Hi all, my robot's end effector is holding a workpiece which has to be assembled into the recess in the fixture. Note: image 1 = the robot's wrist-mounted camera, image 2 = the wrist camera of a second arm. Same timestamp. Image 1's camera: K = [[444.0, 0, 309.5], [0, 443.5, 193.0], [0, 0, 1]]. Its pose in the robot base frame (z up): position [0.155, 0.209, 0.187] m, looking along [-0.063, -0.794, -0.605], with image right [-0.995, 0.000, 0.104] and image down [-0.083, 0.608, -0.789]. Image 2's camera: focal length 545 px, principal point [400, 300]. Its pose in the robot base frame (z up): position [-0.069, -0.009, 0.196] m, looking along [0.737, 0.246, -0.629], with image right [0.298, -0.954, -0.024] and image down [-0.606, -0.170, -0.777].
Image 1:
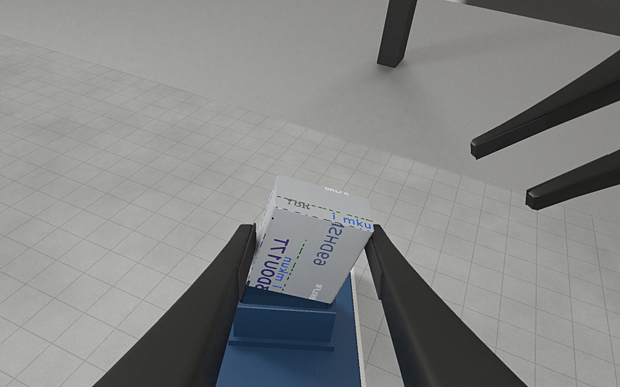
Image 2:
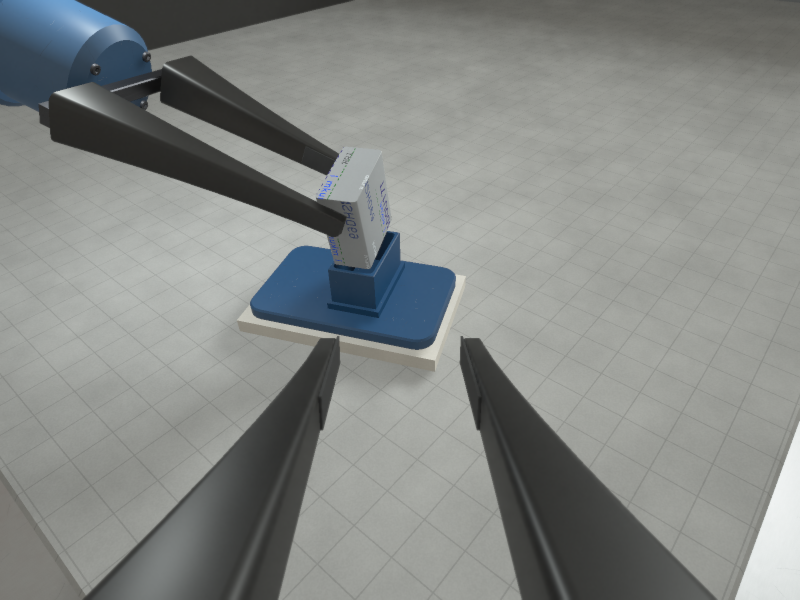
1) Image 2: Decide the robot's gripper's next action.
Swing the workpiece's tail end 6° right and 12° away from the camera, pivoting on its leading end. Shift the workpiece 0.0010 m away from the camera. Then guide it straight in.
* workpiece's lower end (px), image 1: [290, 276]
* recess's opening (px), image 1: [286, 286]
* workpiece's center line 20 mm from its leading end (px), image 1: [305, 244]
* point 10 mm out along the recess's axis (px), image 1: [288, 270]
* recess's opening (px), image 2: [365, 249]
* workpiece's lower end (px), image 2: [363, 240]
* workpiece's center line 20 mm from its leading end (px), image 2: [357, 210]
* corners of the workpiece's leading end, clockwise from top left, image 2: [358, 213], [392, 217], [370, 269], [333, 263]
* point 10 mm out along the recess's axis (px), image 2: [364, 233]
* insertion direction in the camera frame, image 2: [0.02, 0.78, 0.63]
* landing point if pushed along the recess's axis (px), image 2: [364, 250]
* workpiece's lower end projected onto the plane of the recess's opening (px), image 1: [289, 286]

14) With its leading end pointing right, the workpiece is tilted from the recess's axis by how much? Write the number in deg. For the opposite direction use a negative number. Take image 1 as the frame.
-13

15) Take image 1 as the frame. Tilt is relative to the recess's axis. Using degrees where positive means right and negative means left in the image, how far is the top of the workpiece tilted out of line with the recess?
13°
